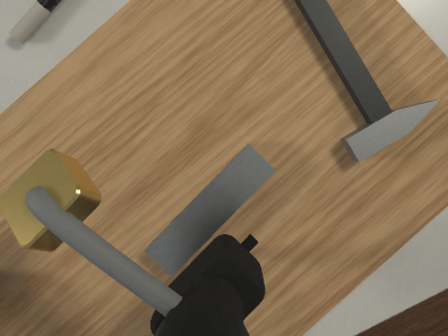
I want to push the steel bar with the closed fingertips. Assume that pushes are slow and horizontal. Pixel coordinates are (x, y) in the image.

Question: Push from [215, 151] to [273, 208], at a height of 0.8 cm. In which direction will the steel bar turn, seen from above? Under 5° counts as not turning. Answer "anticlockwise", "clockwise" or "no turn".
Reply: clockwise
